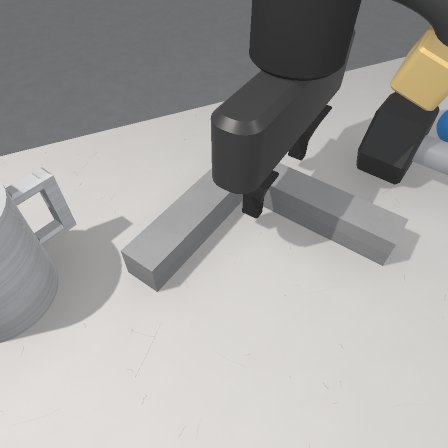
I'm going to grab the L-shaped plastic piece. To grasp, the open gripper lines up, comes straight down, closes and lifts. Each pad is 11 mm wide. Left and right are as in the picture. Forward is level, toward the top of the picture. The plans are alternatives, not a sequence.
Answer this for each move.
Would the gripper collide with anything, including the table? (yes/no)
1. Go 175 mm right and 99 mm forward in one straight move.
yes
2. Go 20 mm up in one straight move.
no
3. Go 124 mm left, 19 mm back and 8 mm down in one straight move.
yes
